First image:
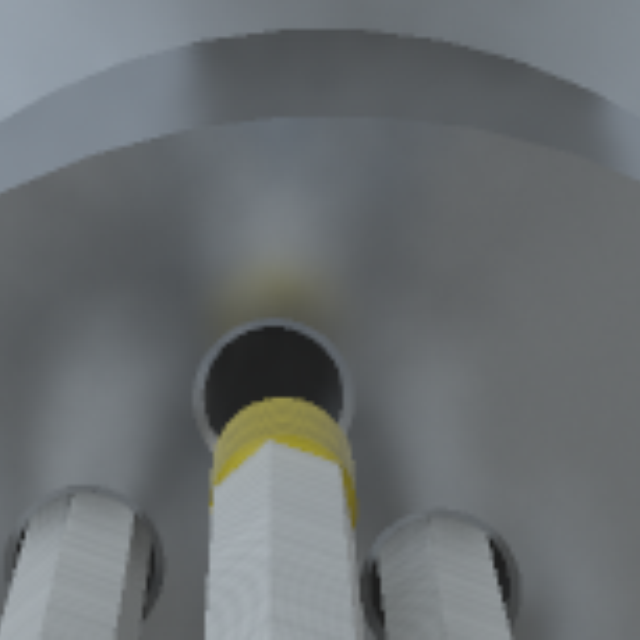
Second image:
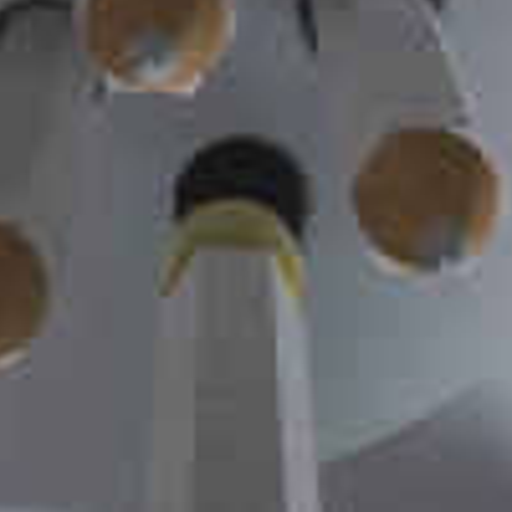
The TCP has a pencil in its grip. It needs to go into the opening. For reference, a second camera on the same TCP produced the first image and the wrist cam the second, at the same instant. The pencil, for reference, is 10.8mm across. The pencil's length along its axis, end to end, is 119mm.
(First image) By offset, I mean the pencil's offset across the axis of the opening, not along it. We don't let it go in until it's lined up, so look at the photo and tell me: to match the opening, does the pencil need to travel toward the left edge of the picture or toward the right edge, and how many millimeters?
Toward the left edge, 1 mm
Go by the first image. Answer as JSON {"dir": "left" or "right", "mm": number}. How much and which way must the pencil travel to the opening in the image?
{"dir": "left", "mm": 1}
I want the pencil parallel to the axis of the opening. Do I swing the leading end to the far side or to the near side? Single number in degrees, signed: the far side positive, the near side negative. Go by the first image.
0.3
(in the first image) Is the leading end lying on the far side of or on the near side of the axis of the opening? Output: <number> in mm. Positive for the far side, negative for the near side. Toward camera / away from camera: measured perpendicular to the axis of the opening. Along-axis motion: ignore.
1
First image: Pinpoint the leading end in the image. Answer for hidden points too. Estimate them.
x=282, y=464
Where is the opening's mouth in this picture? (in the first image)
x=273, y=399
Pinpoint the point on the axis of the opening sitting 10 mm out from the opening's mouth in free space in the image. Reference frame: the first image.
x=273, y=433
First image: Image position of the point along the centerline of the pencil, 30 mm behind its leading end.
x=285, y=598
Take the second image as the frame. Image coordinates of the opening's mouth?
x=239, y=208
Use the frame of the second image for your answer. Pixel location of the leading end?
x=231, y=262
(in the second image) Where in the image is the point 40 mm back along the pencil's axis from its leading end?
x=233, y=444
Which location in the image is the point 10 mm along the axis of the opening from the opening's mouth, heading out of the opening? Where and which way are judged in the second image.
x=241, y=242
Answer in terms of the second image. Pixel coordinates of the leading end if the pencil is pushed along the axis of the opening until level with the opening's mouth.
x=230, y=204
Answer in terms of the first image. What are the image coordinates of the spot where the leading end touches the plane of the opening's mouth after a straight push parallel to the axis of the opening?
x=281, y=405
